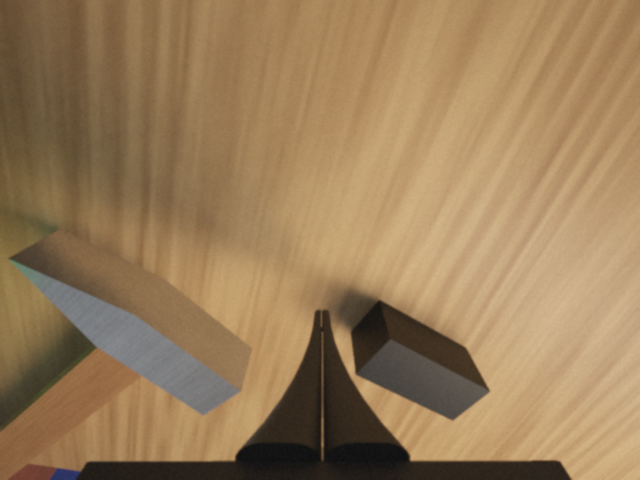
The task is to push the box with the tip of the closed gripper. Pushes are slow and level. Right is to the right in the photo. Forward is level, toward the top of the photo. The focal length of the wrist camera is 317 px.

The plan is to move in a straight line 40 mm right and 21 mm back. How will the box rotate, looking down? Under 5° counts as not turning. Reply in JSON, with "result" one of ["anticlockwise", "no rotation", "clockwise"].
{"result": "clockwise"}
